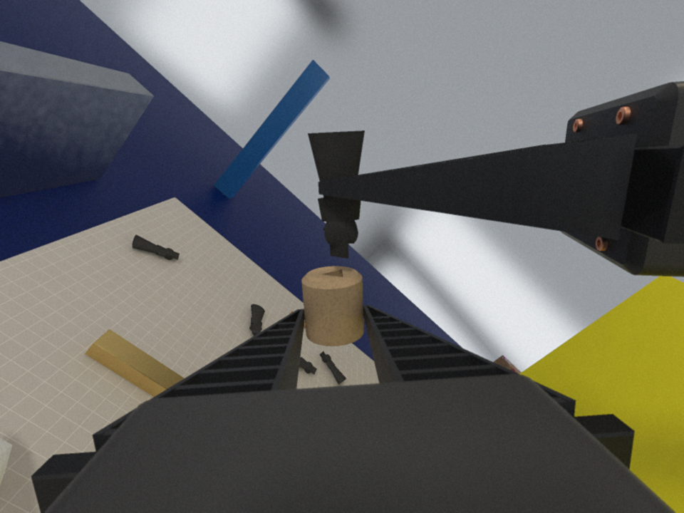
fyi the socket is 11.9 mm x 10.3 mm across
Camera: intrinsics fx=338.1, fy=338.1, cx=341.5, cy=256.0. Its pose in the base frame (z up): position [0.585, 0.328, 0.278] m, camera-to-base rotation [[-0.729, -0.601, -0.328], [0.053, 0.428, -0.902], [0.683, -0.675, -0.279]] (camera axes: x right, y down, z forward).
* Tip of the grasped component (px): (342, 255)
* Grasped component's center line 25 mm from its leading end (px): (339, 202)
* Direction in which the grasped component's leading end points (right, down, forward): [0.05, 0.94, 0.35]
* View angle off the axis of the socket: 72 degrees
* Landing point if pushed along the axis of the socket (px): (343, 273)
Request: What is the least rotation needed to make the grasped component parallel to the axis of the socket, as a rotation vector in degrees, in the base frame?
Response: [3, 0, -3]
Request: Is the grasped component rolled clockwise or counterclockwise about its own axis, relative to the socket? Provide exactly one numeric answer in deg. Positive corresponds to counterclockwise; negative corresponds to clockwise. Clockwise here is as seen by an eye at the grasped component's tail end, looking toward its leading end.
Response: -1
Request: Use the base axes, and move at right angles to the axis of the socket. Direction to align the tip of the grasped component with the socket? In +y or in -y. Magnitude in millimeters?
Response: 0.4 mm -y
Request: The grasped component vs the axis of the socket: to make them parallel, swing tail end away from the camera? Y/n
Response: Yes
